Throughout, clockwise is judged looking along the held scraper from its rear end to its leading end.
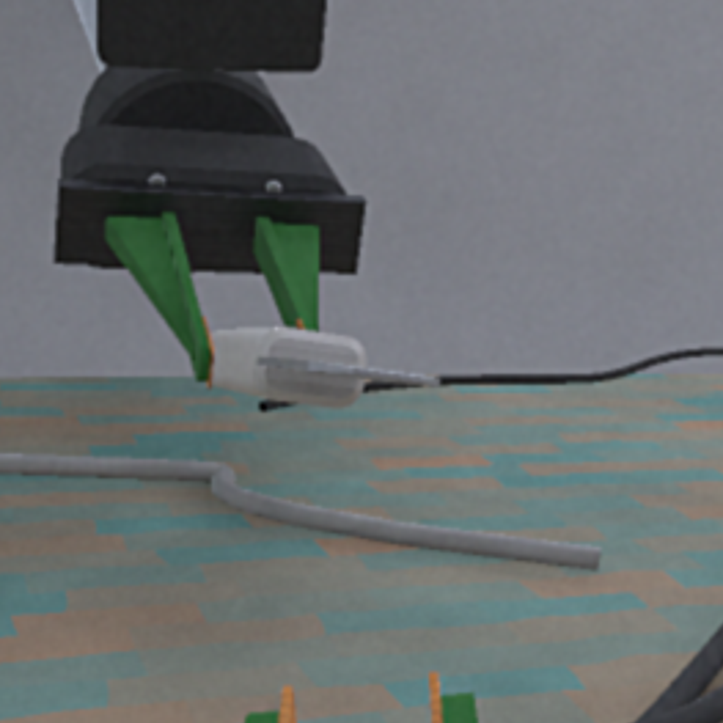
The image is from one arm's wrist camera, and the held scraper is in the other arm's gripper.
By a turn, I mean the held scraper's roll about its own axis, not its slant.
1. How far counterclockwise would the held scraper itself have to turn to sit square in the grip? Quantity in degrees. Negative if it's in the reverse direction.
-7
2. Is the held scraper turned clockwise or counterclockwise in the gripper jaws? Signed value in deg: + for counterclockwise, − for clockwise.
7
